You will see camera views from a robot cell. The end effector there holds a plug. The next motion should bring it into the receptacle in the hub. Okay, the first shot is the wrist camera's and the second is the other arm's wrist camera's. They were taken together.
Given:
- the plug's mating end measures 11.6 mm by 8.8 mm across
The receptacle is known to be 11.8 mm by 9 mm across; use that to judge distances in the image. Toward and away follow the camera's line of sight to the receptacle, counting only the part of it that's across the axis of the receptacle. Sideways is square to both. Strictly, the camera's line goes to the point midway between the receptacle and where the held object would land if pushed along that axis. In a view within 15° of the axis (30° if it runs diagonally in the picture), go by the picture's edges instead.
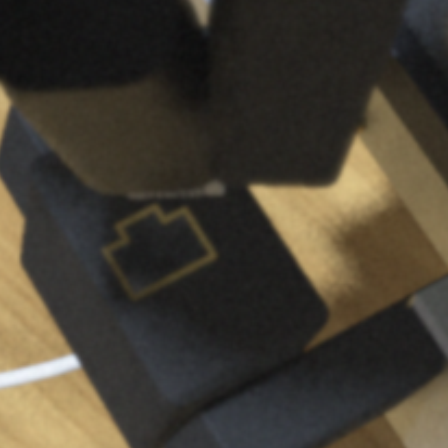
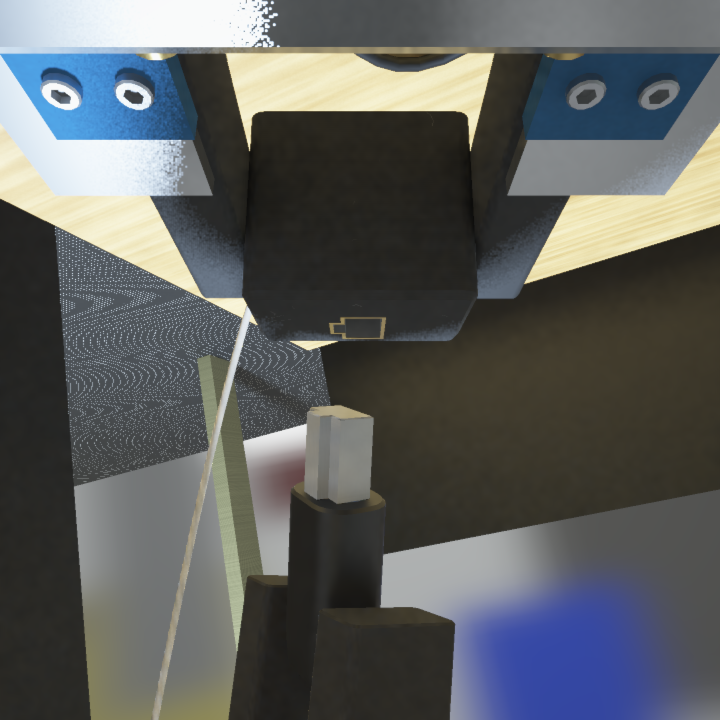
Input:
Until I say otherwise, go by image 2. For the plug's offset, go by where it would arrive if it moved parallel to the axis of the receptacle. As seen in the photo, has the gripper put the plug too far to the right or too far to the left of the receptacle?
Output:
It has put it too far to the left.

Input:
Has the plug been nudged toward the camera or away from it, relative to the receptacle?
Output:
Toward it

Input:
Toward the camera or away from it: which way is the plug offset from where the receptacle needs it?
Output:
Toward

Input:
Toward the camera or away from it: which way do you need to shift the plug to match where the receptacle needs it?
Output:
Away

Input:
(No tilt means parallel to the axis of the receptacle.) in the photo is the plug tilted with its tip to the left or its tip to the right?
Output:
right

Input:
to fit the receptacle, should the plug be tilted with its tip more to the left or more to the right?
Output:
left

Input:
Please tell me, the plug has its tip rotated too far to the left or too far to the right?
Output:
Too far to the right.

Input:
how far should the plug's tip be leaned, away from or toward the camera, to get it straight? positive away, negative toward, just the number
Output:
+21°

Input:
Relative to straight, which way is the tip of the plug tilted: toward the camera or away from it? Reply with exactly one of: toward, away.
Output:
toward

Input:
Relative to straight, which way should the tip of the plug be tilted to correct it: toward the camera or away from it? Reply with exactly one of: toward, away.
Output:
away
